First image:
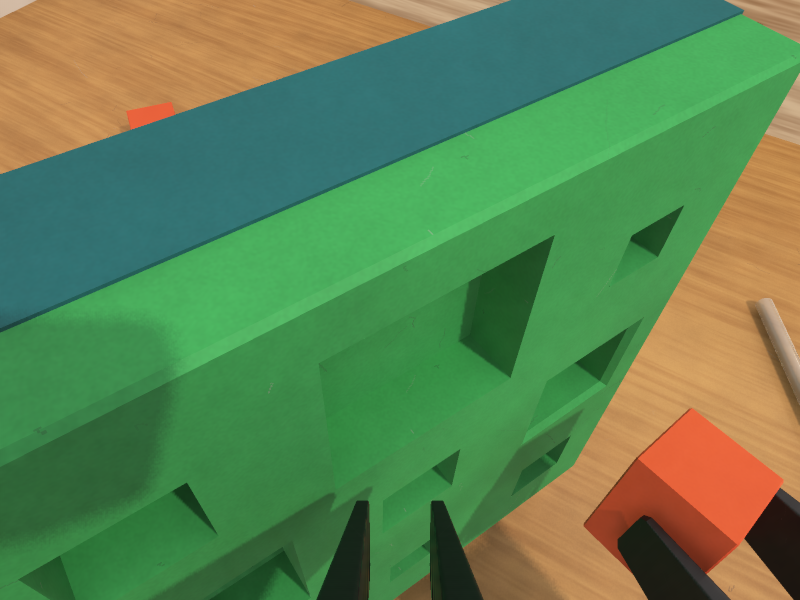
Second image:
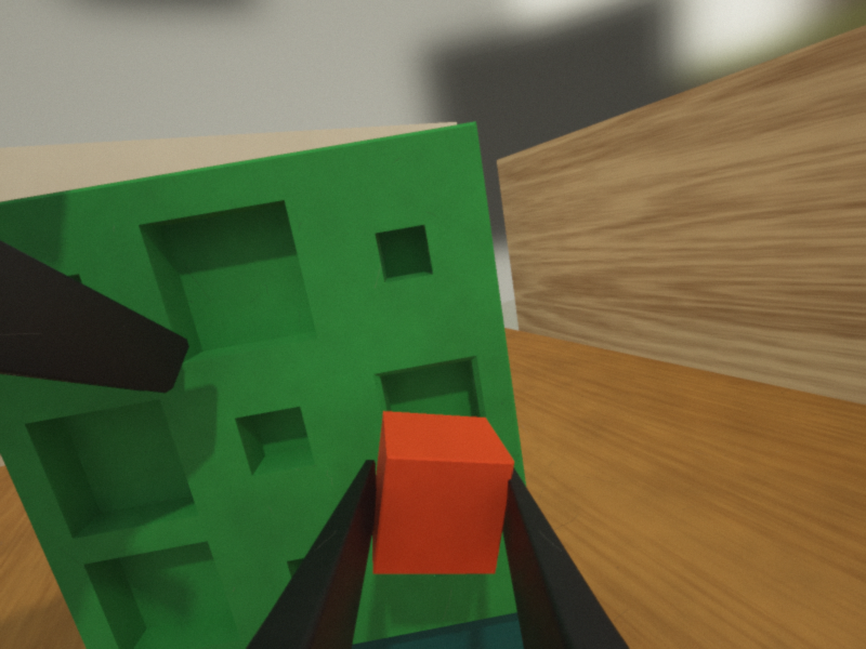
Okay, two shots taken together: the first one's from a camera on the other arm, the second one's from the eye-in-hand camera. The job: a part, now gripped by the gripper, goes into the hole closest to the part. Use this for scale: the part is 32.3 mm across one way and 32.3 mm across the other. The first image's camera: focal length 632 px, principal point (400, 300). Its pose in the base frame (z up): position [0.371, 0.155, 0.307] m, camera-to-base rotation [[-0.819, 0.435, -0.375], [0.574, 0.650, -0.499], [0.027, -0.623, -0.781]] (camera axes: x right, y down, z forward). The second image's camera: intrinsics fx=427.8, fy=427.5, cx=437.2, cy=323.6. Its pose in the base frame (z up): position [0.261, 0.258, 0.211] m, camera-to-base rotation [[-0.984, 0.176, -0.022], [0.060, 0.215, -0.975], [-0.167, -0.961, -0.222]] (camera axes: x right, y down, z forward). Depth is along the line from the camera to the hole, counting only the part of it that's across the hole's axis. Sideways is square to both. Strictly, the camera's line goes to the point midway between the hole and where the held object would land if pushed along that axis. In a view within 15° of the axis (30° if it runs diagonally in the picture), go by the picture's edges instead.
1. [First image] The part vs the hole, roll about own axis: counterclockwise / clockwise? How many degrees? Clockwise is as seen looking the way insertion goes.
17° clockwise
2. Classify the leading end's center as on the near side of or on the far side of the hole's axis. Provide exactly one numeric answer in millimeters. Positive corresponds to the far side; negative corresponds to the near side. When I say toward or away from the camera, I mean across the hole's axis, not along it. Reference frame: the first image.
1.2
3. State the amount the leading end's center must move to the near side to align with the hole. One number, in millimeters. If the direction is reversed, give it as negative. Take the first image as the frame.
1.2
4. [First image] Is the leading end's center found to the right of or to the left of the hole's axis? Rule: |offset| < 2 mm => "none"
left
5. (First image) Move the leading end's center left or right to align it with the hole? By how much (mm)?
5.2 mm right
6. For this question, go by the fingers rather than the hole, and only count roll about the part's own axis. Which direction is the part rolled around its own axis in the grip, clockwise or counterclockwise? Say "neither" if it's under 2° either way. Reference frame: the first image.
clockwise
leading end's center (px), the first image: (636, 465)
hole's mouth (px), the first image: (580, 383)
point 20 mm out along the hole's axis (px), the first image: (630, 433)
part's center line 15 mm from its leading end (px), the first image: (681, 505)
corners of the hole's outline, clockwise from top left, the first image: (550, 381), (637, 324), (604, 385), (527, 438)
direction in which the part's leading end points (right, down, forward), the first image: [-0.65, -0.60, 0.47]
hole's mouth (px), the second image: (433, 412)
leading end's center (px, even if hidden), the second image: (428, 461)
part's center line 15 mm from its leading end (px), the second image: (435, 488)
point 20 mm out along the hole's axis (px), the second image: (436, 437)
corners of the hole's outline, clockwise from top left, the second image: (379, 378), (472, 361), (485, 445), (397, 462)
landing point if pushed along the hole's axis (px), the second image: (425, 423)
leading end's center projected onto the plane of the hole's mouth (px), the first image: (568, 395)
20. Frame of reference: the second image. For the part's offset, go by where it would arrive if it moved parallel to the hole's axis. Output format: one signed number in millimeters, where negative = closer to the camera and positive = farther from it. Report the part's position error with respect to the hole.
4.1
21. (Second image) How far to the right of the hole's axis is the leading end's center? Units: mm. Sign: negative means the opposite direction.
-3.4
